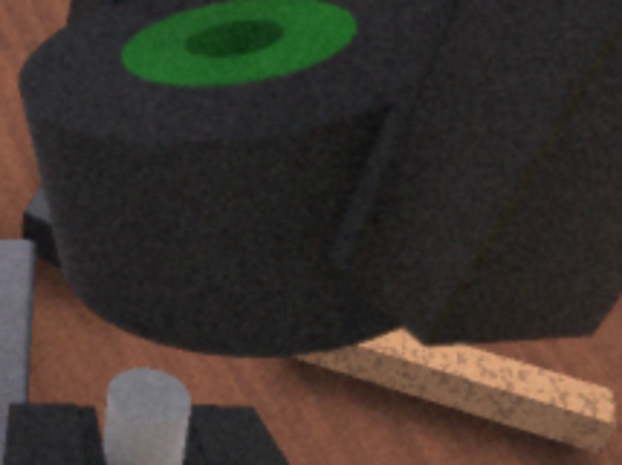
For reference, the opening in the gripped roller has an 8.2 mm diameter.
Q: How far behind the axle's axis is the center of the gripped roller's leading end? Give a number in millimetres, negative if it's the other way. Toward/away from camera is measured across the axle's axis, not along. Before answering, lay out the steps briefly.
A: Leading end at (259, 229), axle at (149, 394)
Gap along the axis ≈ 17.7 mm
Pushed straight on, it lands at (235, 382)
Its miss has a component of 29.6 px away from the viewer
Scale that way ≈ 6.54 px/mm
Offset = 29.6 / 6.54 = 4.5 mm
So: 4.5
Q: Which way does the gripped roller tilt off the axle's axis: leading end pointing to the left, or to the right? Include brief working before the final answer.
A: Leading end at (259, 229)
10 mm back along its center line: (246, 133)
If it were straight, that would be at (275, 130)
The difference has a component of 28.0 px to the left
At about 11.9 px/mm, that's 28.0 / 11.9 = 2.4 mm
Its rear end leans asin(2.4 / 10) = 14° that way, so its leading end points to the right
So: Right
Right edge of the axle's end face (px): (190, 403)
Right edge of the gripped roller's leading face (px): (487, 220)
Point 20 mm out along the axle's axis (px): (168, 216)
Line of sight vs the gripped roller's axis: 57°
